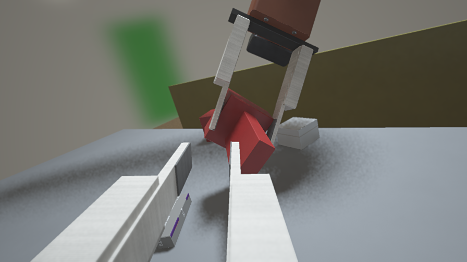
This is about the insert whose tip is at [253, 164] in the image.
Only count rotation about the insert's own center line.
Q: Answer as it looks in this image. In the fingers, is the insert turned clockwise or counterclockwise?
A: clockwise
